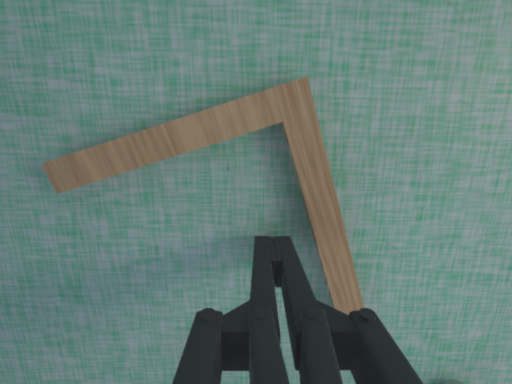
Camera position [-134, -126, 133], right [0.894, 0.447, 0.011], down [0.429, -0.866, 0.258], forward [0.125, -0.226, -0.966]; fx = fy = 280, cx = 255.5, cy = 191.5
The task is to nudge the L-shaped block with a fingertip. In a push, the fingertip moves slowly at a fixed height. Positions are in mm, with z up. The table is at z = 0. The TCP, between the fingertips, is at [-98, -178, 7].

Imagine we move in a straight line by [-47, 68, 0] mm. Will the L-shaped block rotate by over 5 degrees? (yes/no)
no
